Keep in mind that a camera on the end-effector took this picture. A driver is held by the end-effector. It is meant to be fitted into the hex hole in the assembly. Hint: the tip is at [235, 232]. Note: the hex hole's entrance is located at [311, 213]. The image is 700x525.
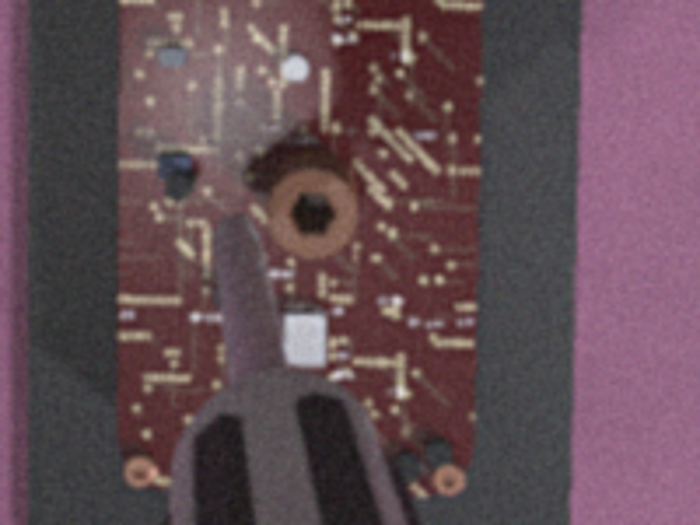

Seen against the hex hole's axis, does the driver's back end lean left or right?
Right

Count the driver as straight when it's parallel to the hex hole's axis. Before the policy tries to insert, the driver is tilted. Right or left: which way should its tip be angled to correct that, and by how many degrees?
Right, 11 degrees

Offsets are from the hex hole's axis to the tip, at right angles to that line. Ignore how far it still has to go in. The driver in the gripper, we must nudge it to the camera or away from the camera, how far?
To the camera, 4 mm.

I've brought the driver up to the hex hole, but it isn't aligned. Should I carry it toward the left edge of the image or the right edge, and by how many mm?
The right edge, 14 mm

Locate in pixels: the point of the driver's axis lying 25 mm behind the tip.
[245, 291]

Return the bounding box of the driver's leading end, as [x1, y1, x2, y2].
[216, 215, 253, 250]

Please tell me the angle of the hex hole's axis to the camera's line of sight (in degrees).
21

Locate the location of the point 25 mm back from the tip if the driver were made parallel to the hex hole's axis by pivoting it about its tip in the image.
[215, 292]

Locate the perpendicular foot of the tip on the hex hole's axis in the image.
[309, 228]

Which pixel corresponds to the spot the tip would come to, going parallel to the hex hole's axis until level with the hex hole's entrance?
[239, 218]
